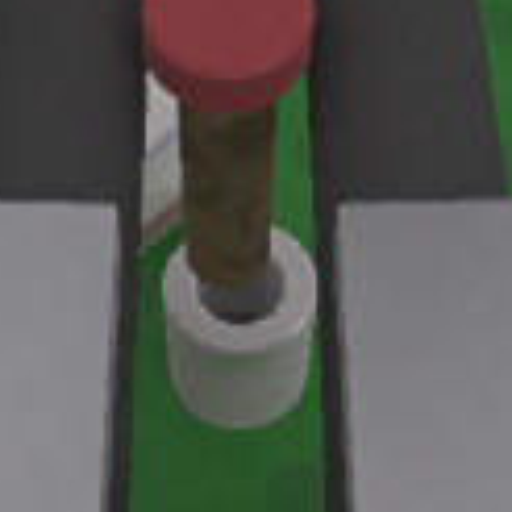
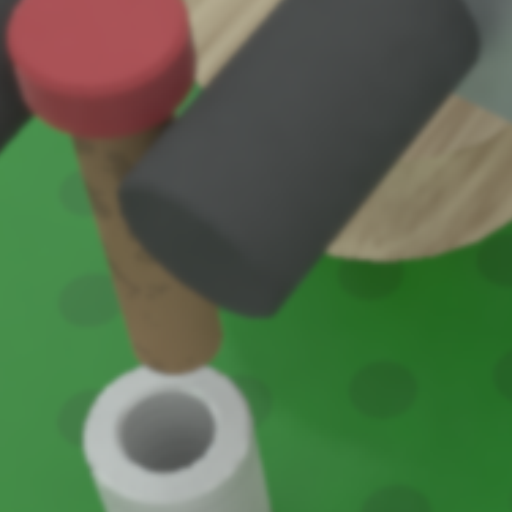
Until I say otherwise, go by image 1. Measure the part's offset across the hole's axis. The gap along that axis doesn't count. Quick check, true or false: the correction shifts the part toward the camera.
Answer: False
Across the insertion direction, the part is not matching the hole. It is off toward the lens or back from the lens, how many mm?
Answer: Toward the lens, 2.7 mm.
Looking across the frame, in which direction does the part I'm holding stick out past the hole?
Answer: To the left.
